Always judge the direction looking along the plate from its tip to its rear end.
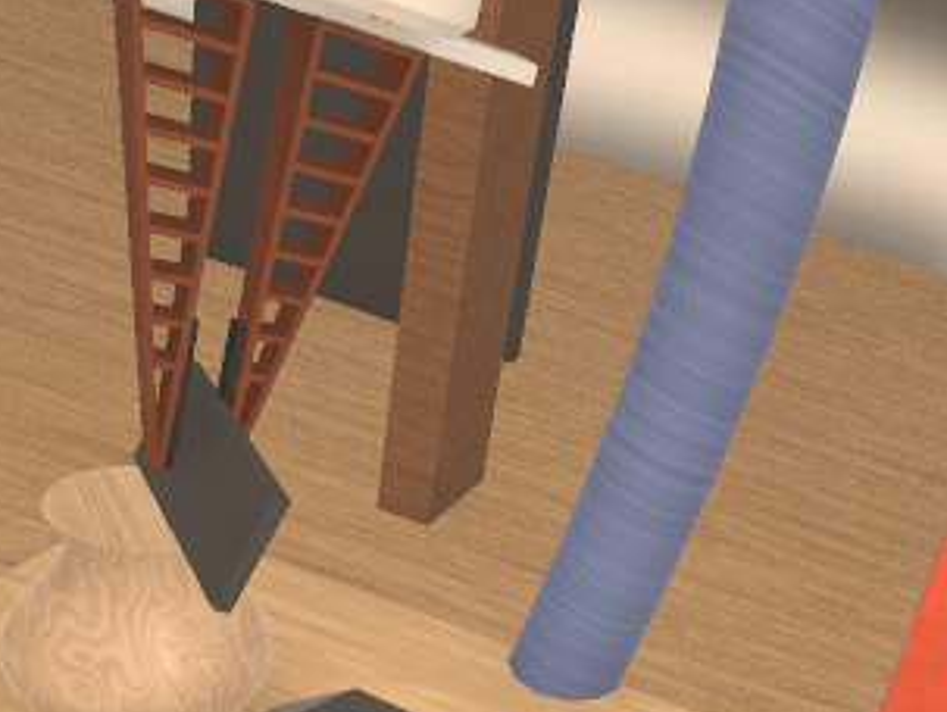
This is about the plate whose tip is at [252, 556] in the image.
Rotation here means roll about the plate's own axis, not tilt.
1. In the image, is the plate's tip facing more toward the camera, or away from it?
toward
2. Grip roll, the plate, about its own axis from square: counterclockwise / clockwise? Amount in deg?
clockwise, 15 deg
